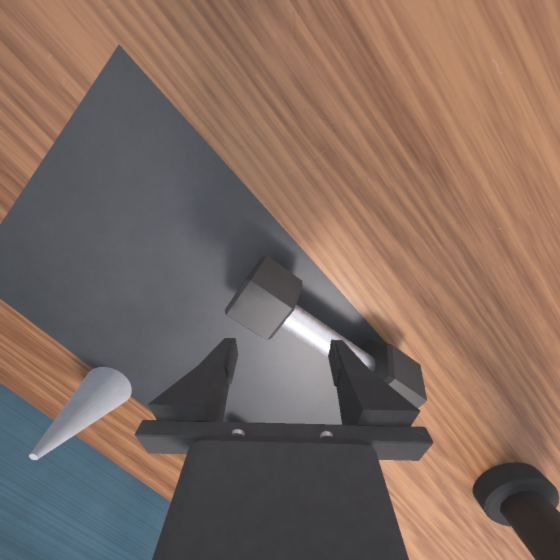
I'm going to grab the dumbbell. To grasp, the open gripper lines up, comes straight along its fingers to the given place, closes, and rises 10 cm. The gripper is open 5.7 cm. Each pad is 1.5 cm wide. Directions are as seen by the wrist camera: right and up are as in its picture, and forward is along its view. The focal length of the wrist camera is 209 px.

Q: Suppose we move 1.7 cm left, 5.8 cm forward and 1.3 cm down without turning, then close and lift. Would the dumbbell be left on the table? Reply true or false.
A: true

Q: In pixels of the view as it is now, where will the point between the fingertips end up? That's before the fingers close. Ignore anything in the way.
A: [263, 341]

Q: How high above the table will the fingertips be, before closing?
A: 3.9 cm
